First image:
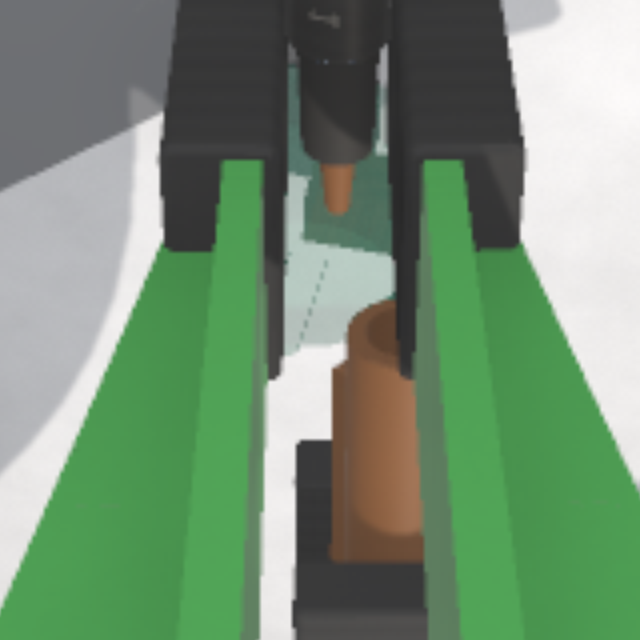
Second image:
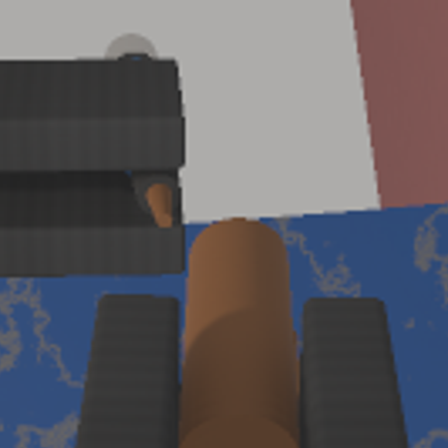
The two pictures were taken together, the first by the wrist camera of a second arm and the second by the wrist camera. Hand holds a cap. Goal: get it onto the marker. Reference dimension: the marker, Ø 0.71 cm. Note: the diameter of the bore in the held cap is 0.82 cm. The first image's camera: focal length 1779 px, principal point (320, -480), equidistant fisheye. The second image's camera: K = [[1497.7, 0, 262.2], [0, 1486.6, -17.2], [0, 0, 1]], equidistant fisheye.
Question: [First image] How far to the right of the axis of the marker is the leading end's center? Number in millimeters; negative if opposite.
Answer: 6.9
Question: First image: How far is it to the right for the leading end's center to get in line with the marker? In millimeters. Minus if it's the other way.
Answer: -6.9
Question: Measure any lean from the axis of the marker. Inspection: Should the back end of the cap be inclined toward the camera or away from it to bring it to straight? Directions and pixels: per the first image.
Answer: The back end should be inclined 8.1° away from the camera.
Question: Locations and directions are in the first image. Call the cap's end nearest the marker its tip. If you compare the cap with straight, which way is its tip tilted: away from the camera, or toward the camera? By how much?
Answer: Away from the camera, 8.1 degrees
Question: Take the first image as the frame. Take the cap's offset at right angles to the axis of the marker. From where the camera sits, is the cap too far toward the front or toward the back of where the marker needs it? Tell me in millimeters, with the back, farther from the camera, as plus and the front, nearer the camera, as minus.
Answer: +6.8 mm
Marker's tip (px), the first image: (337, 206)
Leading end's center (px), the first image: (405, 331)
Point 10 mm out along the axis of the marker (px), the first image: (336, 281)
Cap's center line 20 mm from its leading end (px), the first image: (400, 469)
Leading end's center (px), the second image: (238, 259)
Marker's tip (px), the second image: (164, 221)
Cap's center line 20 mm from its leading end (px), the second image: (238, 349)
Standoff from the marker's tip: 24.4 mm
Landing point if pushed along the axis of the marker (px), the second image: (213, 172)
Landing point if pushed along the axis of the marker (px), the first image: (413, 158)
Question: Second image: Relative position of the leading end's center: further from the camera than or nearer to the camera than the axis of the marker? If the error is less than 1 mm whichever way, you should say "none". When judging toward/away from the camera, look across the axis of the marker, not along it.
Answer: Nearer
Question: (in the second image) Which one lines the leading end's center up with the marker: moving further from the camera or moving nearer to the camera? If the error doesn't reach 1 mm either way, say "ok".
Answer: Further
